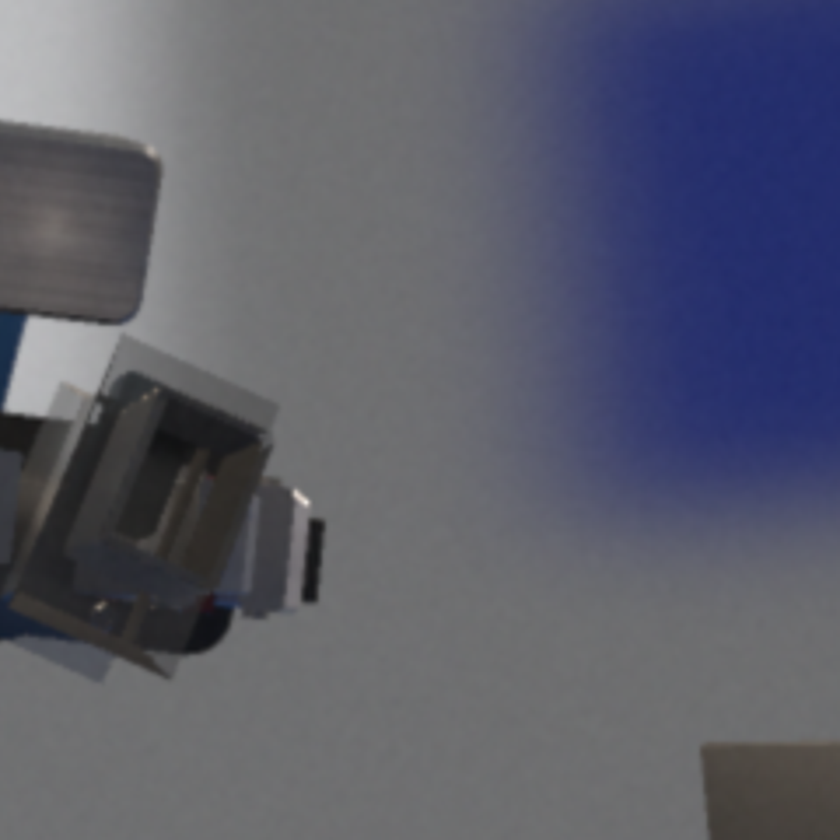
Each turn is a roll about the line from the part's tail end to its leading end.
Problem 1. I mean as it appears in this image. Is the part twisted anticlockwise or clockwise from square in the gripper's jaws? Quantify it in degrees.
clockwise, 17°
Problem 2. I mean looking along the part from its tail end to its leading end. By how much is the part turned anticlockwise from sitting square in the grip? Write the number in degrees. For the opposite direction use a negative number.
17
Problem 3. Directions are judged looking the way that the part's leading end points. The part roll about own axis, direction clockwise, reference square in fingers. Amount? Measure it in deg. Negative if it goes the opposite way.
-17
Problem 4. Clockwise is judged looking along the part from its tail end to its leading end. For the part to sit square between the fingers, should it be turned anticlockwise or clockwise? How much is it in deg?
clockwise, 17°
